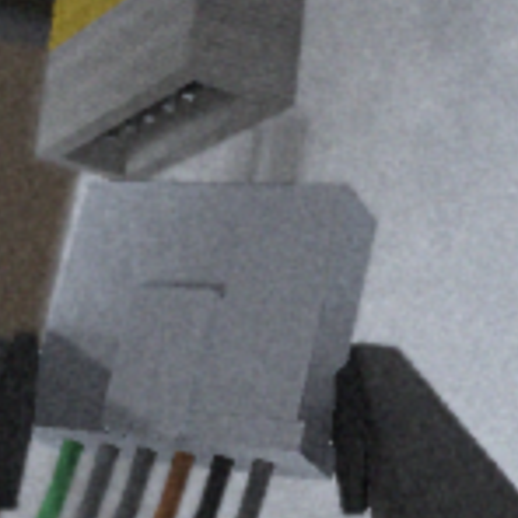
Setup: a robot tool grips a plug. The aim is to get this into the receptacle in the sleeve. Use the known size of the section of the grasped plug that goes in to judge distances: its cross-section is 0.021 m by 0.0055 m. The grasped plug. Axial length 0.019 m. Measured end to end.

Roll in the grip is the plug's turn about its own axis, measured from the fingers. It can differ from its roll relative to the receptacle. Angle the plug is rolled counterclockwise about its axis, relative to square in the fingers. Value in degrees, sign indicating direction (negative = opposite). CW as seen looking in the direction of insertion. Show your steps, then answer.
Across its leading end, its midline runs from x=107, y=194 to x=365, y=200
Square in the fingers, that would run from x=89, y=165 to x=374, y=229
So it's rolled about 27° counterclockwise
Final answer: 27
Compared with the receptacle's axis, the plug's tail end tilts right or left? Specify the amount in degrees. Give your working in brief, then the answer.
Leading end at x=230, y=197
10 mm back along its center line: x=198, y=325
If it were straight, that would be at x=216, y=331
The difference has a component of 19.2 px left
At about 14.27 px/mm, that's 19.2 / 14.27 = 1.3 mm
Its tail end leans asin(1.3 / 10) = 7° that way, so its leading end points right
Final answer: 7° left
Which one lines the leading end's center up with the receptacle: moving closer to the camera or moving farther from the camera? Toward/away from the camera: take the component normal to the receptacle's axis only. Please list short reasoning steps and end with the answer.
Leading end at x=230, y=197, receptacle at x=156, y=132
Gap along the axis ≈ 5.5 mm
Pushed straight in, it lands at x=238, y=126
Its miss has a component of 15.3 px closer to the camera
Scale that way ≈ 4.85 px/mm
Offset = 15.3 / 4.85 = 3.2 mm
Final answer: farther
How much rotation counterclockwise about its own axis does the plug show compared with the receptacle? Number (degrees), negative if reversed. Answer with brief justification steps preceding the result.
Across its leading end, its midline runs from x=107, y=194 to x=365, y=200
Matched to the receptacle, that would run from x=160, y=228 to x=311, y=161
So it's rolled about 33° clockwise
Final answer: -33
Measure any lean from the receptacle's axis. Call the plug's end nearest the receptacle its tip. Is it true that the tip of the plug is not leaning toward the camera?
Yes
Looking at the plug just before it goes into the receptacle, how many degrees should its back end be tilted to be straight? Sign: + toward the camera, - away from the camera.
-4°
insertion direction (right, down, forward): [0.10, -0.96, 0.26]
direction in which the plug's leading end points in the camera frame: [0.23, -0.92, 0.33]
